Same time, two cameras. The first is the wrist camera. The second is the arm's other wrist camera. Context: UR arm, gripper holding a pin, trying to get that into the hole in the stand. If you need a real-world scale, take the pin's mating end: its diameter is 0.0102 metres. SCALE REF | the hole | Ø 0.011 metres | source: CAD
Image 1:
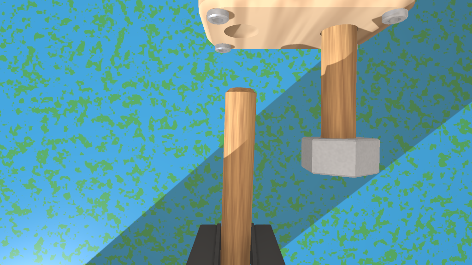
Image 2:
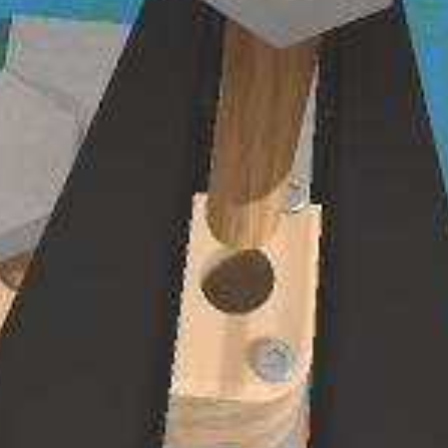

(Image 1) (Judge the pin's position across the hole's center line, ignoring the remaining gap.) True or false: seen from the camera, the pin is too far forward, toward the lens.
False
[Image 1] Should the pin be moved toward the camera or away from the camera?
toward the camera
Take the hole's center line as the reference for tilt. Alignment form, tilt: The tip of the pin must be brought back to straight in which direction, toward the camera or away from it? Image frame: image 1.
The tip must be brought back 2° away from the camera.
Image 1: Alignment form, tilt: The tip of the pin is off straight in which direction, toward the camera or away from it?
The tip is off straight by 2° toward the camera.
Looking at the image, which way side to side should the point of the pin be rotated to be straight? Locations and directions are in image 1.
Left
